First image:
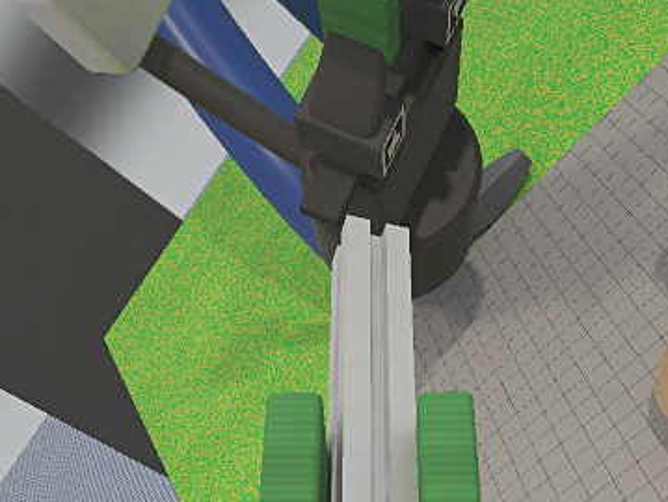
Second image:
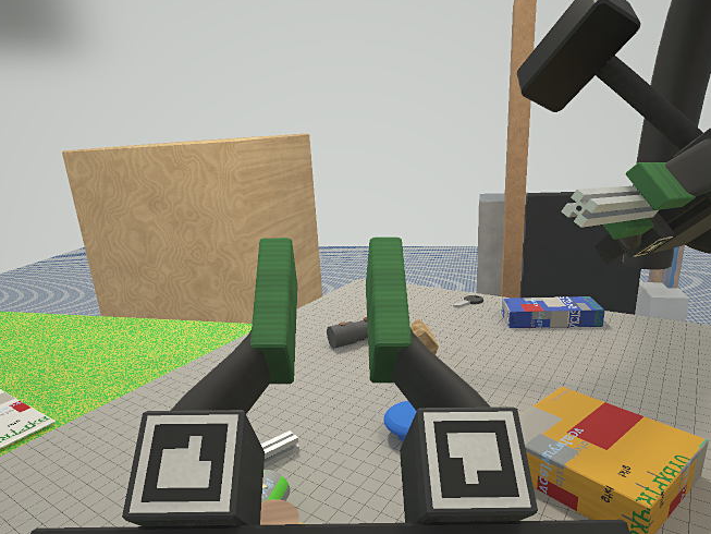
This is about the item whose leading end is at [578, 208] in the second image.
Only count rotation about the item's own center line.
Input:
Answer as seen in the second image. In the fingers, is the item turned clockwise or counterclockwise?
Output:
Counterclockwise
